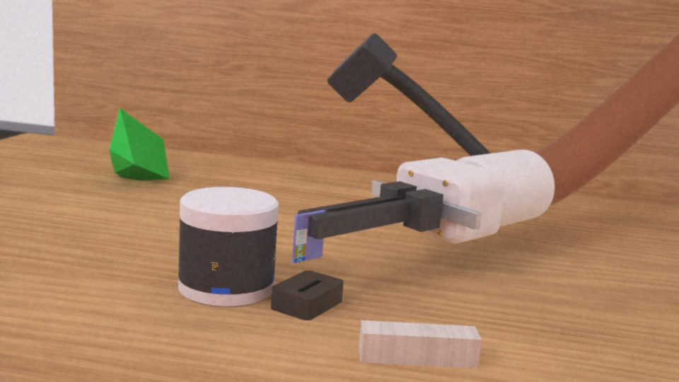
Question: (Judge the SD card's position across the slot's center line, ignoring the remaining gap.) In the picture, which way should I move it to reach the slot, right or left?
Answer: right

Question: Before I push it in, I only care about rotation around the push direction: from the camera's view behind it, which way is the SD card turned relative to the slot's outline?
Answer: Clockwise

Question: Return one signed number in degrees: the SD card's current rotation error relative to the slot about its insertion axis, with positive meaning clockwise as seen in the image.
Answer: 17

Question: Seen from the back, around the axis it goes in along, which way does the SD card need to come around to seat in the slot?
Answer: Counterclockwise
